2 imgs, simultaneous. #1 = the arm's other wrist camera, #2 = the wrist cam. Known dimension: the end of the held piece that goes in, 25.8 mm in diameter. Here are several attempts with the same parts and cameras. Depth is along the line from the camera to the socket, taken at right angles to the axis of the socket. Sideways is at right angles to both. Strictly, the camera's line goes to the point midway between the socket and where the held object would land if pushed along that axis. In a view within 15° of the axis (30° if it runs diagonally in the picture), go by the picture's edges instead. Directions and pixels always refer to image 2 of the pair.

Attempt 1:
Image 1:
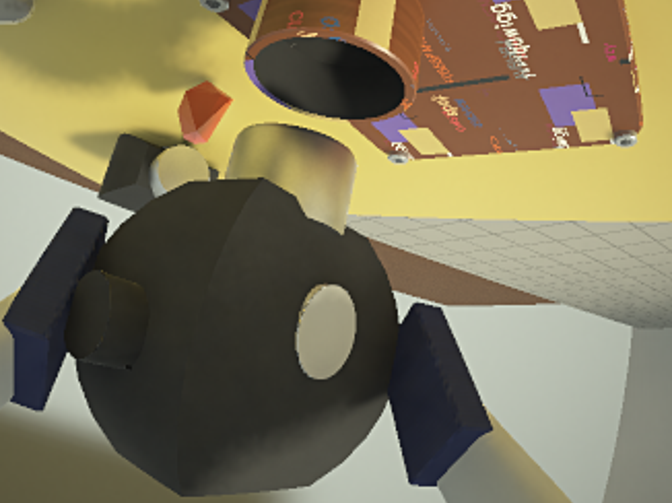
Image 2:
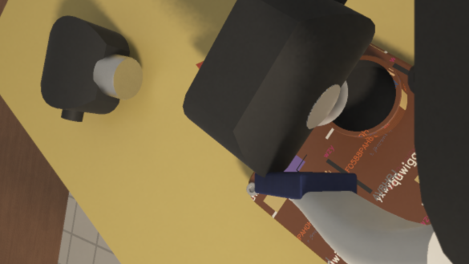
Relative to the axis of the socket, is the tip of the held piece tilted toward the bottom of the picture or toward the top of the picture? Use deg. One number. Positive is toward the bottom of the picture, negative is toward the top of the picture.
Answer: 0
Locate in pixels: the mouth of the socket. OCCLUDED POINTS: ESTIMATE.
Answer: x=357, y=95
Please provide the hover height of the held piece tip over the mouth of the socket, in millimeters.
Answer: 9

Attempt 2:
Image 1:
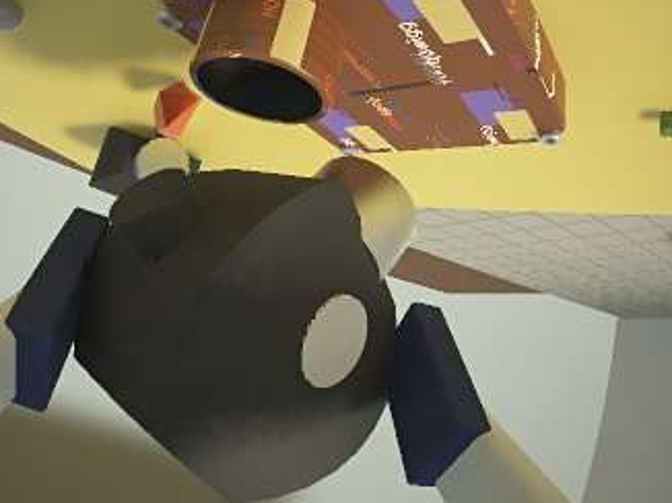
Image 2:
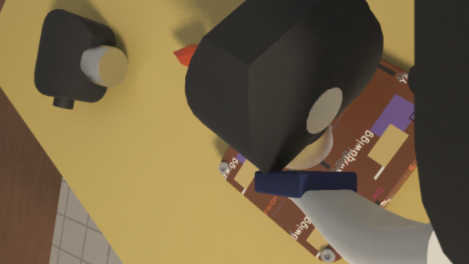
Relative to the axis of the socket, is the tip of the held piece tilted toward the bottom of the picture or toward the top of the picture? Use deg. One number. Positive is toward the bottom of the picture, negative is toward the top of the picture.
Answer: 32
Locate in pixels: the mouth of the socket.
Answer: x=313, y=76
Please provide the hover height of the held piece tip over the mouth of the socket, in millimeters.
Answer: 17
